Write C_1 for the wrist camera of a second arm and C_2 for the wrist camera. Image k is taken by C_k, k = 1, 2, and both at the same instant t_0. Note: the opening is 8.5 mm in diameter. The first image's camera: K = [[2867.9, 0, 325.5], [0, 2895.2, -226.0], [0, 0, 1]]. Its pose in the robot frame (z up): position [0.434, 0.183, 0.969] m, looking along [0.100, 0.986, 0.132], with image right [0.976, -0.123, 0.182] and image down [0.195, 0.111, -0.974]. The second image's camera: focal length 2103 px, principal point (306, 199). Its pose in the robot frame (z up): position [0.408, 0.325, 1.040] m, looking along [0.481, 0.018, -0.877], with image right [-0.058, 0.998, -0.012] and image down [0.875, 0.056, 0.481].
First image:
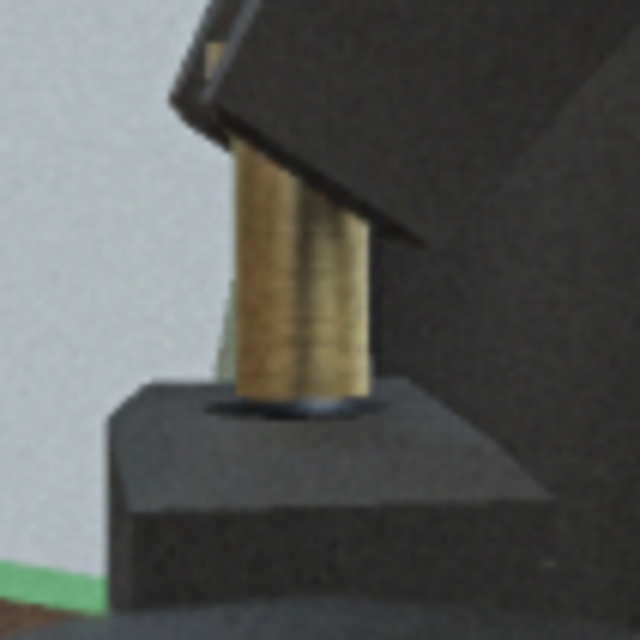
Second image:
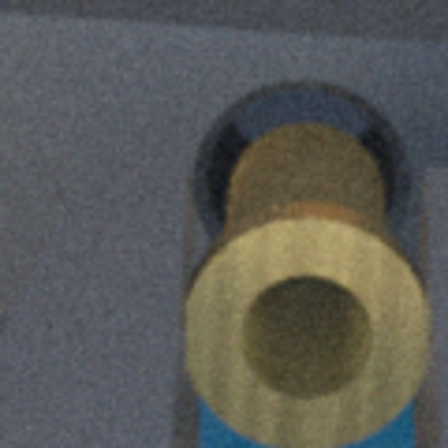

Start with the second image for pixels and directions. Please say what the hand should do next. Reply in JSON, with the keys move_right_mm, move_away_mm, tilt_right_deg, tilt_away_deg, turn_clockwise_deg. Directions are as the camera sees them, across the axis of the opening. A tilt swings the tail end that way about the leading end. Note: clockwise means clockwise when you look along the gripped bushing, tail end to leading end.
{"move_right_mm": -0.2, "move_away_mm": -0.3, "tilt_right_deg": 0, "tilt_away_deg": 0, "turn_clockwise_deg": 0}
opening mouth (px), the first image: (297, 408)
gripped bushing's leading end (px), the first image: (302, 392)
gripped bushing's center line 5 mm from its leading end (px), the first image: (301, 289)
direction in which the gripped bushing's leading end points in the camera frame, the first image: [0.01, 0.99, -0.11]
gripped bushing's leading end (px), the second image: (306, 195)
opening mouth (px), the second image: (301, 185)
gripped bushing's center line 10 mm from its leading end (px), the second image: (306, 271)
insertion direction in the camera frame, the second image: [0.00, -0.30, 0.95]
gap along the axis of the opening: 0.7 mm
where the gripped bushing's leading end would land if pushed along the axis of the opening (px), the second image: (306, 191)
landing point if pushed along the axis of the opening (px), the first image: (302, 407)
